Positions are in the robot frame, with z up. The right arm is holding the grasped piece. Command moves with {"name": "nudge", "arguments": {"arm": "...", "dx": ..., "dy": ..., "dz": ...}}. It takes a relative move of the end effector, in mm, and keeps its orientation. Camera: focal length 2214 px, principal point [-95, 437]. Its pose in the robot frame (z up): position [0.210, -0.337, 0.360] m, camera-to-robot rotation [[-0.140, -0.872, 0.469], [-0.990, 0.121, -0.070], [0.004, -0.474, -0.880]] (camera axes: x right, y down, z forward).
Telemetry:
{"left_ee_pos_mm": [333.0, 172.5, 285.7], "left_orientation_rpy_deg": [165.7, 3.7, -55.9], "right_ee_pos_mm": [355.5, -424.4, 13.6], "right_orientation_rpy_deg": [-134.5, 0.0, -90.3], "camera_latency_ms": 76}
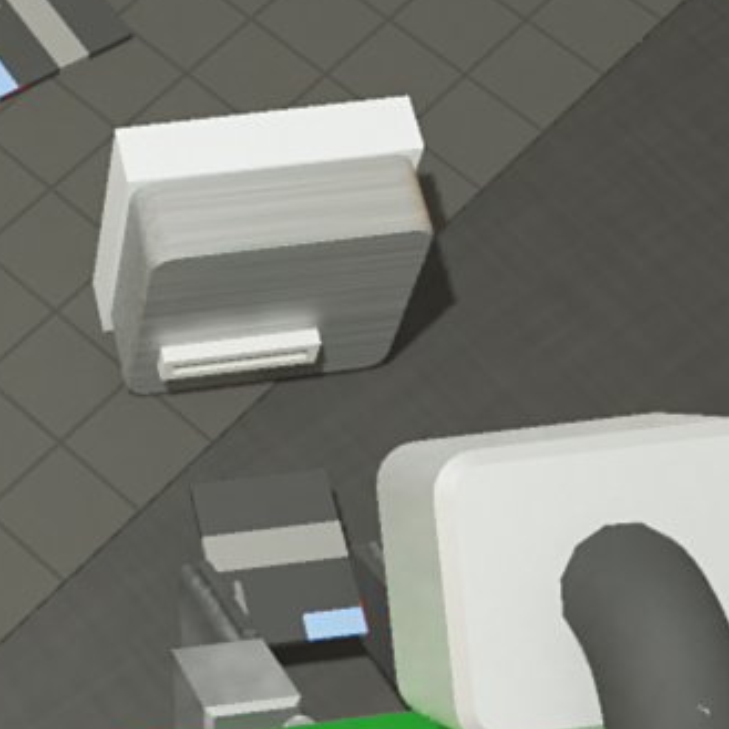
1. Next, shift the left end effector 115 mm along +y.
{"name": "nudge", "arguments": {"arm": "left", "dx": 0.0, "dy": 115.0, "dz": 0.0}}
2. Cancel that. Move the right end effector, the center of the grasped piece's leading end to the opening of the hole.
{"name": "nudge", "arguments": {"arm": "right", "dx": 24.0, "dy": -2.3, "dz": -0.8}}
